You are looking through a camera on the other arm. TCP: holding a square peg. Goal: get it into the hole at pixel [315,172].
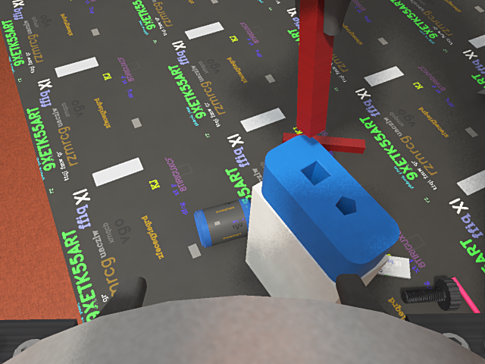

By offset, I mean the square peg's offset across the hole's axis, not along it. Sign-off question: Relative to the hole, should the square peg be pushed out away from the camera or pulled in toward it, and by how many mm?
In toward the camera, 8 mm
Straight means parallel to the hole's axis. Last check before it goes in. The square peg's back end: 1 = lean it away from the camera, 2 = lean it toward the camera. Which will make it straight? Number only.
2
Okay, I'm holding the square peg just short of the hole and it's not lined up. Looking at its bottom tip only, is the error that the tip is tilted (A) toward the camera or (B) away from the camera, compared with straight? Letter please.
A
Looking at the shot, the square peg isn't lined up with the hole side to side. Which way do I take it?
Right
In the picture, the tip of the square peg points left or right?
right
